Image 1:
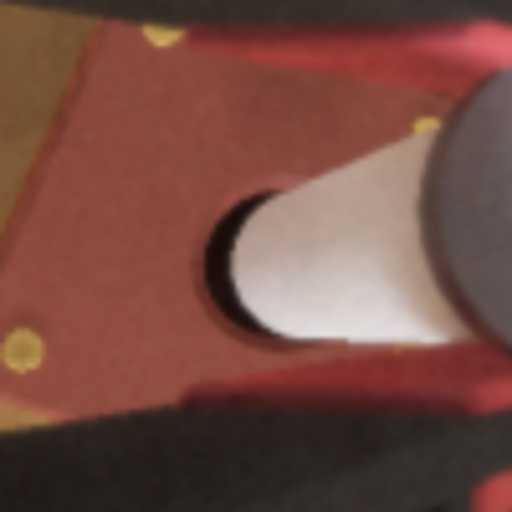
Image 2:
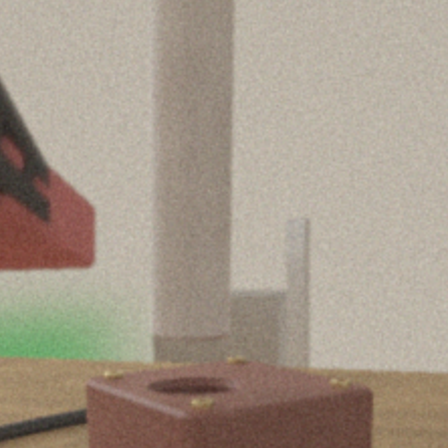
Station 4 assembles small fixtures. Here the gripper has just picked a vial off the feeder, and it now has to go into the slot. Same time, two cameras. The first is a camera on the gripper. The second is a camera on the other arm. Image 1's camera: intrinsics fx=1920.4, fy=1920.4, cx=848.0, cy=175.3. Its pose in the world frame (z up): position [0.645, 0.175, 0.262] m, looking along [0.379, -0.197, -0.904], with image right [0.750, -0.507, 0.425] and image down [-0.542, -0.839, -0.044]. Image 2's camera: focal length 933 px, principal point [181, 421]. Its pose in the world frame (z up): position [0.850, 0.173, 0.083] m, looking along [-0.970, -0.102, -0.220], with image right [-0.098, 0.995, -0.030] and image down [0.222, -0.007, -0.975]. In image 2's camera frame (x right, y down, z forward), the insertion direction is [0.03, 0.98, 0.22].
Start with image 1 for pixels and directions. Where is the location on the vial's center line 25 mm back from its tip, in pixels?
[350, 255]

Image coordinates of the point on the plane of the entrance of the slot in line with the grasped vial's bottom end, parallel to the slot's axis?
[293, 264]

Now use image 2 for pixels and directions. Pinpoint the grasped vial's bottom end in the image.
[190, 336]

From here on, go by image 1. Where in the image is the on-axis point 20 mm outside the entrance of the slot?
[316, 263]

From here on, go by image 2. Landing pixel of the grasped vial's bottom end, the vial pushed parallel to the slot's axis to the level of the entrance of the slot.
[191, 386]

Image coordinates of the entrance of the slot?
[195, 385]

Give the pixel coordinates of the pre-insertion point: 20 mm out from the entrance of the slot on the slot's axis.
[192, 281]

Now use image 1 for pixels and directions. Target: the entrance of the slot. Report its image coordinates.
[283, 263]

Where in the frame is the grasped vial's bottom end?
[308, 263]

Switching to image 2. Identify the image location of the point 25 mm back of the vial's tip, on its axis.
[191, 202]

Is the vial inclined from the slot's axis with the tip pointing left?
Yes

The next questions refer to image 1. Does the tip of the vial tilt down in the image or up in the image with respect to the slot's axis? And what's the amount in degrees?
Down, 2°

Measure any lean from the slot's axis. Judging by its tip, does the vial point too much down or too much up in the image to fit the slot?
down

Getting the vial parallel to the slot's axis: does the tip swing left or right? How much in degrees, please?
Left, 1°
